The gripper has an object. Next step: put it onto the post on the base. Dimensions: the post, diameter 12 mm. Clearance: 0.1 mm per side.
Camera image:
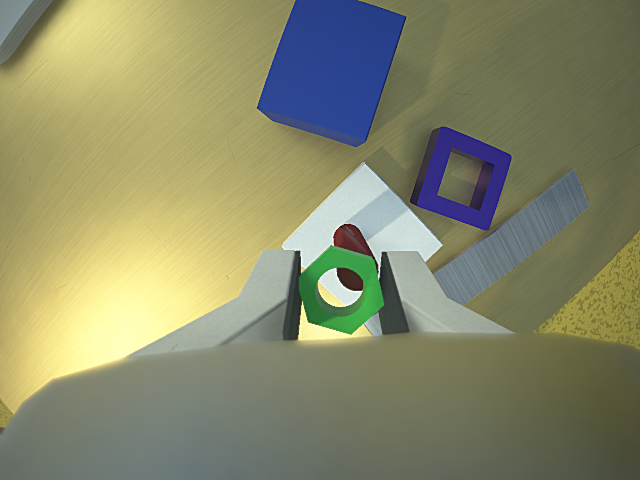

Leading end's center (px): x=340, y=284
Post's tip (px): x=358, y=272
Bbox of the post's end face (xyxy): [337, 252, 378, 291]
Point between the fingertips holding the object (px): x=340, y=278
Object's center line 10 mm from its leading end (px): x=340, y=292
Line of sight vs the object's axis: 10 degrees
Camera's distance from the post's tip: 10.1 cm
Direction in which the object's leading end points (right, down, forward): [0.05, -0.06, 1.00]
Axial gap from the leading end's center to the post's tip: 3.4 mm
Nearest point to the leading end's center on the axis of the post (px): x=359, y=275
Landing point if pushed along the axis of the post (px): x=340, y=280

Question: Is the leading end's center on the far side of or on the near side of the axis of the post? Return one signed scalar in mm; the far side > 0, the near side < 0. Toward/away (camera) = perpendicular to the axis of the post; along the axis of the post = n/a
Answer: 1.4

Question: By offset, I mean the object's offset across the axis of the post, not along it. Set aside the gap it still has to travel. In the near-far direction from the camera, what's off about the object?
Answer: It's too far from the camera.

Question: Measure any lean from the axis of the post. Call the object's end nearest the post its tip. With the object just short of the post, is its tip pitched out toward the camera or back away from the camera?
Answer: Back away from the camera

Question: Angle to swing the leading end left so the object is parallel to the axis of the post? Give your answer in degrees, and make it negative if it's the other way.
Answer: 0
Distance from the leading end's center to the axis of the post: 5.6 mm
